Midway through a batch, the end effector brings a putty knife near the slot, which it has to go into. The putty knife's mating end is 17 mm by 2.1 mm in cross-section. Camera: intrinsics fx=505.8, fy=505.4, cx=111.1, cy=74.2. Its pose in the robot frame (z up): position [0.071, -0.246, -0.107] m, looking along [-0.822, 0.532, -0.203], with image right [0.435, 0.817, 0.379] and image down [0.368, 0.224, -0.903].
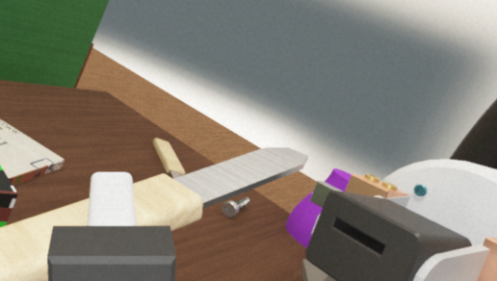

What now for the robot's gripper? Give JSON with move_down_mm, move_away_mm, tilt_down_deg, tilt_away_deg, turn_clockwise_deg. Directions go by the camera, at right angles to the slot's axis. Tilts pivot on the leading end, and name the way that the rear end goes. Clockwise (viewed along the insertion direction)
{"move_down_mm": 25.7, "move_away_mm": -23.4, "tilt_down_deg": -22, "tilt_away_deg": -3, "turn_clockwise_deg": 1}
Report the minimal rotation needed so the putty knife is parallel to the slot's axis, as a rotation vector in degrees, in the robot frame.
[-21, 0, -7]
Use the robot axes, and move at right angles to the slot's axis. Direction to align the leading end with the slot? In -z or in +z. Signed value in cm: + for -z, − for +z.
1.33
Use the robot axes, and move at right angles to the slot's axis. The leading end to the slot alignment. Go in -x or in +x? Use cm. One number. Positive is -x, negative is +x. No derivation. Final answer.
-3.21
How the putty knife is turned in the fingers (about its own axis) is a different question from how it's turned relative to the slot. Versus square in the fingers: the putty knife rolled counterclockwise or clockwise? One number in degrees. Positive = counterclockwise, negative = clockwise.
1
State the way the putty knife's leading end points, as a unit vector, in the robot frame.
[-0.12, 0.93, 0.36]
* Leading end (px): (298, 152)
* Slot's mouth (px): (356, 235)
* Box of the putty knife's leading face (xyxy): [287, 147, 308, 158]
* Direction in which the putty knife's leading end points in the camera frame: [0.84, -0.16, 0.52]
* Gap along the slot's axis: 0.33 cm
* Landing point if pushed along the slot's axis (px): (303, 153)
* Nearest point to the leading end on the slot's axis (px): (351, 235)
